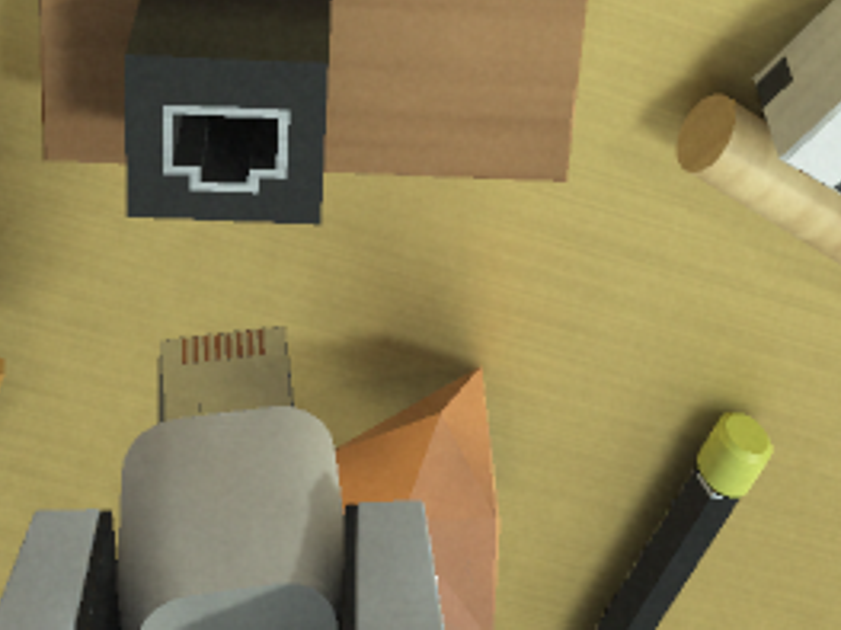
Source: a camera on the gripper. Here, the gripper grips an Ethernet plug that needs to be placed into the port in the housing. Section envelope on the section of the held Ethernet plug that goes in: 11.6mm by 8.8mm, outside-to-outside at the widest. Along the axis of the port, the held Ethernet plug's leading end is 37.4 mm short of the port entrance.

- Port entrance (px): (225,141)
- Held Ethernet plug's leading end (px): (224,362)
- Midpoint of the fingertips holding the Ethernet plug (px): (234,585)
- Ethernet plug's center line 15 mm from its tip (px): (230,478)
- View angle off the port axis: 37°
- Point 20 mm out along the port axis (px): (207,261)
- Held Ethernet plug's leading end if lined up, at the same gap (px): (188,390)
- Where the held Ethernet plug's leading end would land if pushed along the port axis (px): (254,117)
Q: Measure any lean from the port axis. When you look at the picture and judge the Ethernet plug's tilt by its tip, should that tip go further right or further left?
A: The tip should go further right.
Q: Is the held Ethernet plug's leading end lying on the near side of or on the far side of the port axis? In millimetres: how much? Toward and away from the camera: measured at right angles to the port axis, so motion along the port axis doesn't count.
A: 3.8 mm to the near side
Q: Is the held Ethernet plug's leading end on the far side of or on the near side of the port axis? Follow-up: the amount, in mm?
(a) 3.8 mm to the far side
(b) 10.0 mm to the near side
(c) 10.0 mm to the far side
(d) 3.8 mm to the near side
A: d
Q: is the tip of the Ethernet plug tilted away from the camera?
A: yes
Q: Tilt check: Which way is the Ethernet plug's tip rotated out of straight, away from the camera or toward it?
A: The tip is rotated 8° away from the camera.
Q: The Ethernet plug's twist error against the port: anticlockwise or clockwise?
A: The twist error is anticlockwise.
